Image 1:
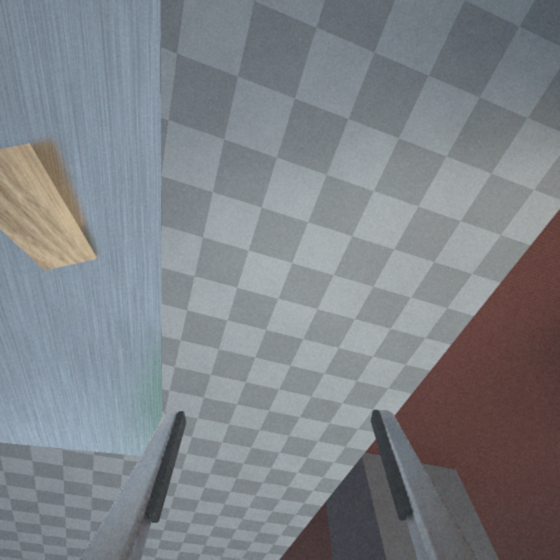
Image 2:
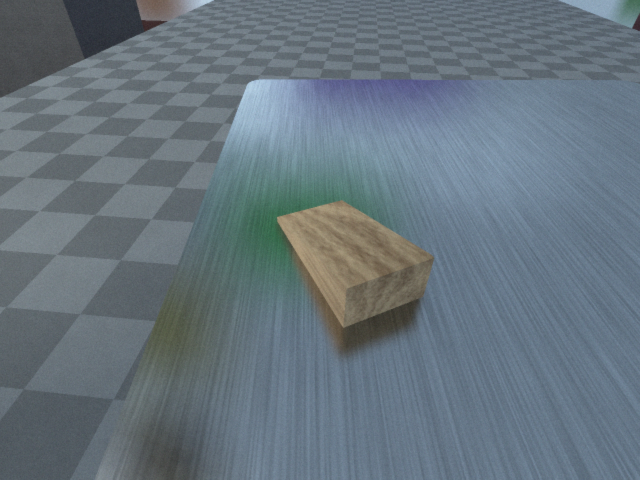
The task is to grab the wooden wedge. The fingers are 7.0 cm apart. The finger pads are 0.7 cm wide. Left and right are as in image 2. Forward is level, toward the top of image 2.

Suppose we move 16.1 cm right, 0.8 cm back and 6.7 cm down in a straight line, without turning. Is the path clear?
Yes
